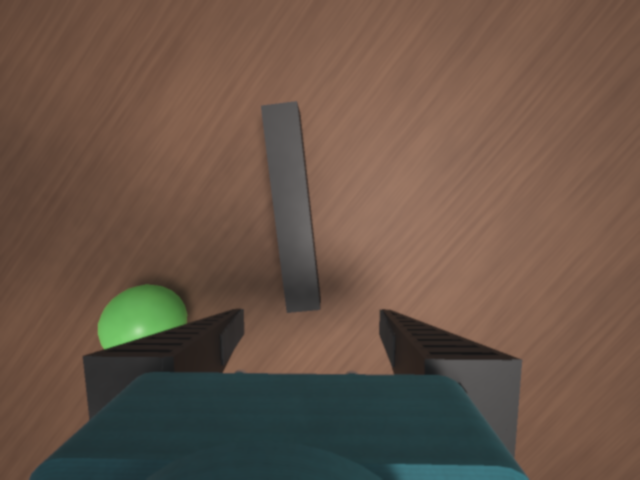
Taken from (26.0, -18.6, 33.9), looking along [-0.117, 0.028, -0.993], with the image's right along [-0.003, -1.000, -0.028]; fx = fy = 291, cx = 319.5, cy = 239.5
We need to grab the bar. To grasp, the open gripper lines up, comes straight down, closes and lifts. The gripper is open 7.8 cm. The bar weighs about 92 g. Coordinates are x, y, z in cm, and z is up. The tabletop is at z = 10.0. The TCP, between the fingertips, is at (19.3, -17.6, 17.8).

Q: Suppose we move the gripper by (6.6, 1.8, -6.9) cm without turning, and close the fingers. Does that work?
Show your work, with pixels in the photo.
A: Open fingertips: (244, 206) and (342, 205)
Their height above the table: 0.9 cm
Way in: clear.
The fingers overlap it by 1.7 cm from their tips.
Width at the pads: 2.6 cm
Once gripped, the pads press on it about 5° from head-on.
Weight: about 92 g
Center of mass: (293, 211), 0.4 cm horizontally from the middle of where it's gripped
The pads can hold that.
Answer: Yes

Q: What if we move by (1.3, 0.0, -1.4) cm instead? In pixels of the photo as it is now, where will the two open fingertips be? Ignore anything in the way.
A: (249, 292) and (374, 292)

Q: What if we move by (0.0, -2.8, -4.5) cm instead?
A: (300, 297) and (407, 297)

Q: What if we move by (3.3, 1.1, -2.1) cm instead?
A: (234, 258) and (356, 257)
